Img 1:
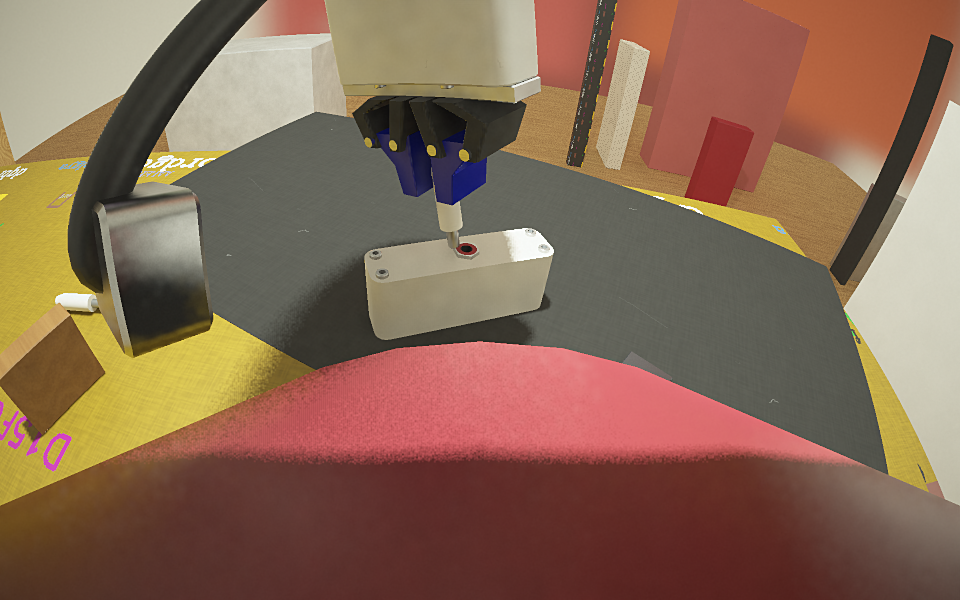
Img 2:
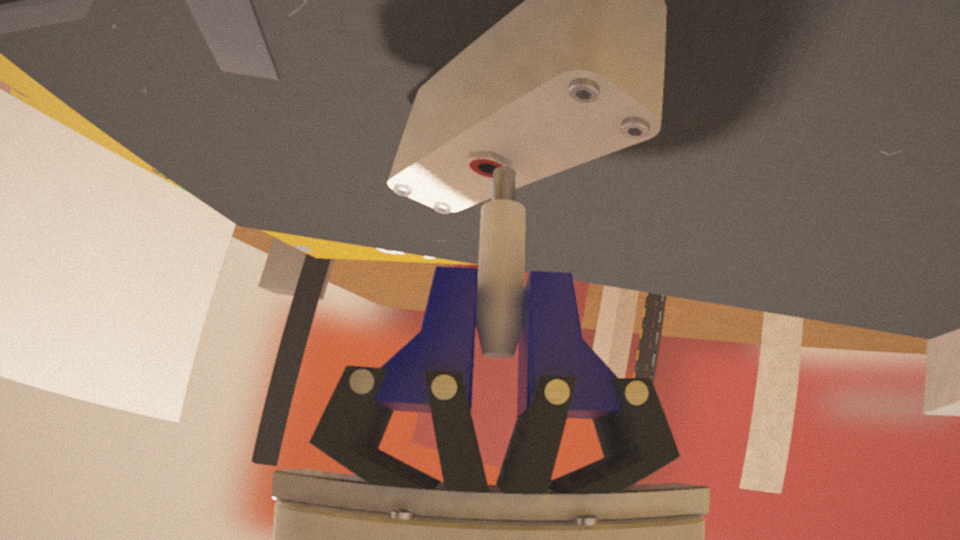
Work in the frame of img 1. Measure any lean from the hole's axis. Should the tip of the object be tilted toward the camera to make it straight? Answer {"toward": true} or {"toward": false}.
{"toward": false}
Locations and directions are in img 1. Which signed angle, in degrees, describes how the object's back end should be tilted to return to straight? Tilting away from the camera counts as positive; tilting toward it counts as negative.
-2°
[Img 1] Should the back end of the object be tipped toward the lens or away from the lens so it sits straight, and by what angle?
Toward the lens, 2°
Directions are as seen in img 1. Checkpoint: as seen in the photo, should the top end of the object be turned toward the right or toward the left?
right
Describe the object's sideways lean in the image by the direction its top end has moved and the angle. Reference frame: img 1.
Left, 11°
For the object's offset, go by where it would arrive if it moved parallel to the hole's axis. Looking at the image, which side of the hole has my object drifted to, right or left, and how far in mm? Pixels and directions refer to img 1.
Left, 6 mm
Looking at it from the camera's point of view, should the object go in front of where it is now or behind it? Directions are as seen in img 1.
behind
